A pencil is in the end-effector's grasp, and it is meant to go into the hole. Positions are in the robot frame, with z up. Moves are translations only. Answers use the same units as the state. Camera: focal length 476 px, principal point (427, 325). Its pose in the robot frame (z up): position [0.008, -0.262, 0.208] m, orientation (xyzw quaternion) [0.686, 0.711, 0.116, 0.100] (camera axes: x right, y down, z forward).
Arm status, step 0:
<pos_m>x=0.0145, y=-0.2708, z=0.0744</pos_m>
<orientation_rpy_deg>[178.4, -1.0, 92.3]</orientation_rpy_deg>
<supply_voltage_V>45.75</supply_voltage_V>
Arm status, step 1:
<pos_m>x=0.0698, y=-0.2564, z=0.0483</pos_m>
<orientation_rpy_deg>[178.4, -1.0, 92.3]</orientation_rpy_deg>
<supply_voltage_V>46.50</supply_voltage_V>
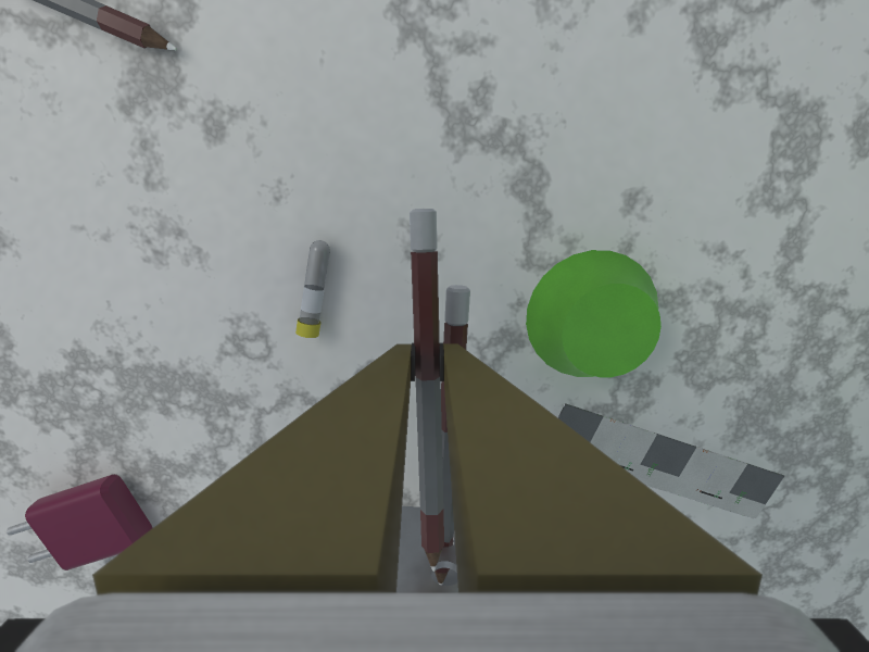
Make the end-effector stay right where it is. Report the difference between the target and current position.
x=0.0000, y=0.0000, z=0.0000
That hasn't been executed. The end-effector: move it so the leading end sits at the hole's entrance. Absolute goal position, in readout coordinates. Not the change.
x=0.0713, y=-0.2515, z=0.0480
